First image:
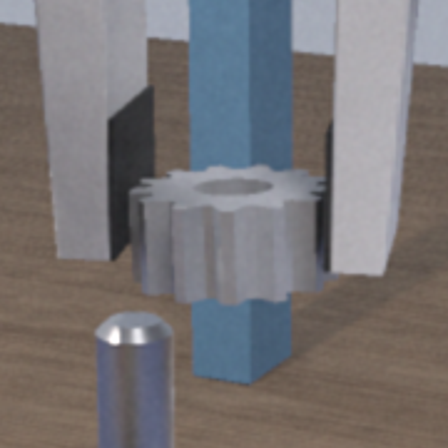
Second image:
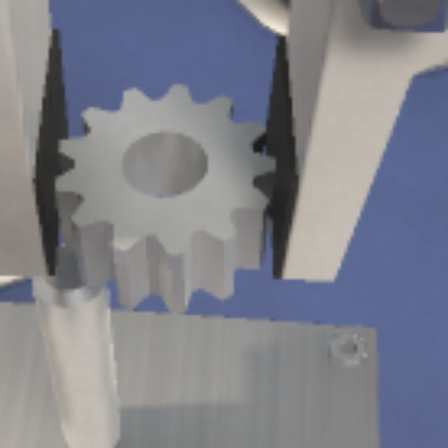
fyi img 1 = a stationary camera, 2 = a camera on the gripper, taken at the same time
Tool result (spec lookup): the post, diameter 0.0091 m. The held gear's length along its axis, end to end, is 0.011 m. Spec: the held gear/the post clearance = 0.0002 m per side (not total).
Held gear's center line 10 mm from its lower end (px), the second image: (164, 169)
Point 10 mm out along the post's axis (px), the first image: (132, 239)
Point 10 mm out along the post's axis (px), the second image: (60, 219)
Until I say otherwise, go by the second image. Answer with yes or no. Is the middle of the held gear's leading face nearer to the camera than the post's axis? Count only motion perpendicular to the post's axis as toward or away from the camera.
No
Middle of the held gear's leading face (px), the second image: (167, 225)
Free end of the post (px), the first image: (134, 319)
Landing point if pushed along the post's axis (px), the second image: (167, 250)
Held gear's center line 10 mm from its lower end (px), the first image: (233, 195)
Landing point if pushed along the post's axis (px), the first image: (236, 317)
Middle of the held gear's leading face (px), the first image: (236, 276)
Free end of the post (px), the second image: (67, 269)
